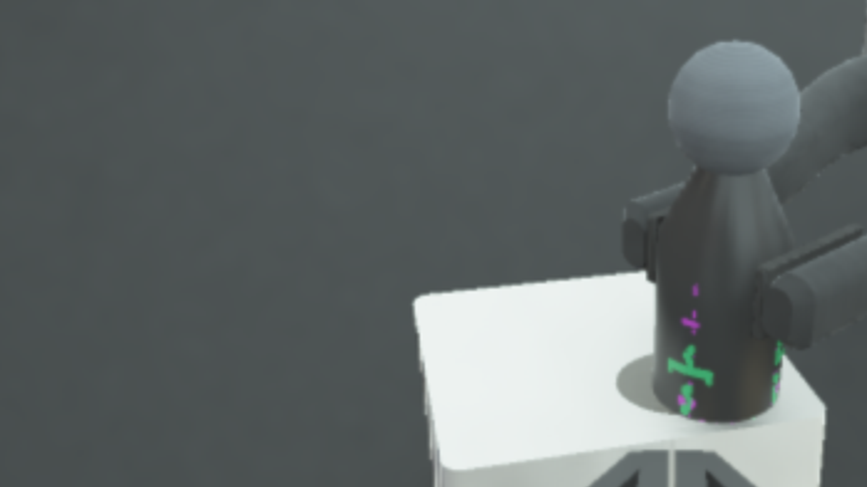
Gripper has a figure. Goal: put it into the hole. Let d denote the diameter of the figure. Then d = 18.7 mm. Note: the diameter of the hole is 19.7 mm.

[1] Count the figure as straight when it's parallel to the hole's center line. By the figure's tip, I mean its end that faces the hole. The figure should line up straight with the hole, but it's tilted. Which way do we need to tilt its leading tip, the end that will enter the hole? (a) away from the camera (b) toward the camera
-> b
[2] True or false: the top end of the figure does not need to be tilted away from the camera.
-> False
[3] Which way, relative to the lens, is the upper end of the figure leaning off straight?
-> Toward the lens
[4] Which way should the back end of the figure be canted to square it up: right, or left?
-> It should be canted left.
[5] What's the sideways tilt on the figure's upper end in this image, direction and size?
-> Right, 2°
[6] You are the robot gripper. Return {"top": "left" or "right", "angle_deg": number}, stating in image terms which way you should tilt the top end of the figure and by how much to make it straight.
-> {"top": "left", "angle_deg": 2}
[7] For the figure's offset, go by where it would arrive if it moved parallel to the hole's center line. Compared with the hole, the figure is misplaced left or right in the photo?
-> Right
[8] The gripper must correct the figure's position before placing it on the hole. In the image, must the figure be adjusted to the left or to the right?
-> To the left
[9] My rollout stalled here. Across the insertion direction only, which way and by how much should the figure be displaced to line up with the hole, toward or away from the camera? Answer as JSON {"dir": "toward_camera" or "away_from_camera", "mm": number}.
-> {"dir": "away_from_camera", "mm": 4.4}
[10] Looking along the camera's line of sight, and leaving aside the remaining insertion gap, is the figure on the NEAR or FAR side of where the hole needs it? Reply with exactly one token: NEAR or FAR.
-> NEAR
